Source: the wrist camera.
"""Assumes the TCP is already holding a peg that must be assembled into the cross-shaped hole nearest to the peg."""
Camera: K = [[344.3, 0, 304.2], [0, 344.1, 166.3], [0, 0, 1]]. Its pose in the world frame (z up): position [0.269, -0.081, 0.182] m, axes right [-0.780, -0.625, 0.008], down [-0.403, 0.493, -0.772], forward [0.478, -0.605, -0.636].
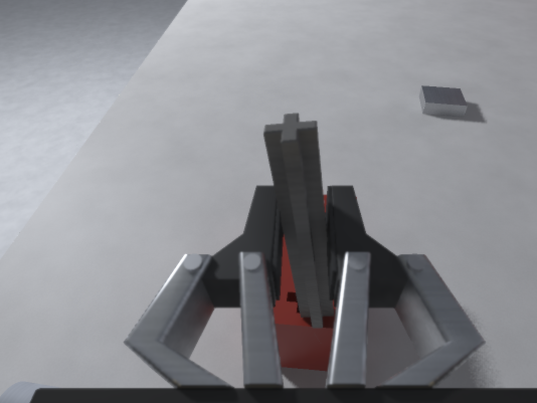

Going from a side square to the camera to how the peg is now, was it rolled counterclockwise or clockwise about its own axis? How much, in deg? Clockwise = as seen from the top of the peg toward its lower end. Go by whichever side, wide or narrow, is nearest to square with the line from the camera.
6° clockwise
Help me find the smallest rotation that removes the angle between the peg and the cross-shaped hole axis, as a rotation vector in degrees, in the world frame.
[3, -6, 0]
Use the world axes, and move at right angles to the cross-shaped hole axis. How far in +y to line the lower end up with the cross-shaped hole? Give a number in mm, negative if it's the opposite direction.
-2
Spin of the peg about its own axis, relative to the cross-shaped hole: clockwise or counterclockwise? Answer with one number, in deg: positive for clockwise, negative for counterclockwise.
-5
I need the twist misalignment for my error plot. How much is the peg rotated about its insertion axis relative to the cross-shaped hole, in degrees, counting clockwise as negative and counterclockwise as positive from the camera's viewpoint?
5°
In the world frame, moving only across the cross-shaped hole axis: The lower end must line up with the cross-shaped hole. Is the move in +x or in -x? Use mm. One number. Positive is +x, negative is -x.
9
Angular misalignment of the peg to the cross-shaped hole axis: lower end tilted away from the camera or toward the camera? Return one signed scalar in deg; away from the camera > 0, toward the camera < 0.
-1
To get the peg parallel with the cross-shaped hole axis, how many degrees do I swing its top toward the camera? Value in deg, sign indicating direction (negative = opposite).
1
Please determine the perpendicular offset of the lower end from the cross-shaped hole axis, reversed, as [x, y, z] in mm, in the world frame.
[8.9, -1.8, 0.0]
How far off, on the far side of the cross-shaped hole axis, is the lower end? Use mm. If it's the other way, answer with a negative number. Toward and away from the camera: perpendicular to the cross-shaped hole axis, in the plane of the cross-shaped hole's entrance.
-7
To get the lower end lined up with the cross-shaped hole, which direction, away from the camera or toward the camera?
away
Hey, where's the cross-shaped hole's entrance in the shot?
(303, 297)
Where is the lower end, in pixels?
(317, 312)
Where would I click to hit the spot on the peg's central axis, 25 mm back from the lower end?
(312, 277)
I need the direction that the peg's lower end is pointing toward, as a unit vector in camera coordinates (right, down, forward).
[0.10, 0.78, 0.62]
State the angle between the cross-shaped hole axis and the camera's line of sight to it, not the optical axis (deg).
30
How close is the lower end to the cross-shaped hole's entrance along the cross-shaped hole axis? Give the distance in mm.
1 mm
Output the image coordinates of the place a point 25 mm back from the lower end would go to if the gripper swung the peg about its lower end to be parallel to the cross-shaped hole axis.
(319, 278)
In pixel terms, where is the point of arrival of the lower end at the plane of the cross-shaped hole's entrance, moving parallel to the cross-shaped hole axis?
(317, 313)
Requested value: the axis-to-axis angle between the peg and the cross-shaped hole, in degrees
6
